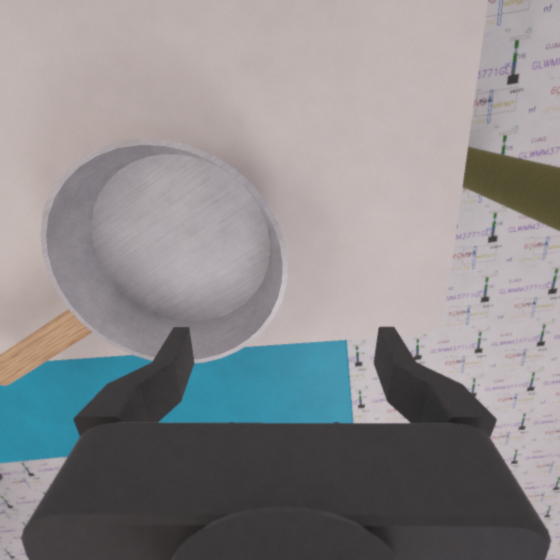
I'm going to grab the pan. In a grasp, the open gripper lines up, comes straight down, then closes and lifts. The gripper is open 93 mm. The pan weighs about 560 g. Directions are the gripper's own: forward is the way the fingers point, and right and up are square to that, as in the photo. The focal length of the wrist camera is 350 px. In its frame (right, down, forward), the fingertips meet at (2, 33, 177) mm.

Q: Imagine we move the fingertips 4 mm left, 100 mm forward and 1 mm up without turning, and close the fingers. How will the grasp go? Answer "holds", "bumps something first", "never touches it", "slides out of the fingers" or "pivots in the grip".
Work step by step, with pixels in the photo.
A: Open fingertips: (217, 264) and (339, 264)
Their height above the table: 11 mm
Way in: clear.
The fingers overlap it by 32 mm from their tips.
Width at the pads: 13 mm
Once gripped, the pads press on it about 15° from head-on.
Weight: about 560 g
Center of mass: (171, 256), 80 mm horizontally from the middle of where it's gripped
That's more twist than the pads can resist.
Answer: pivots in the grip
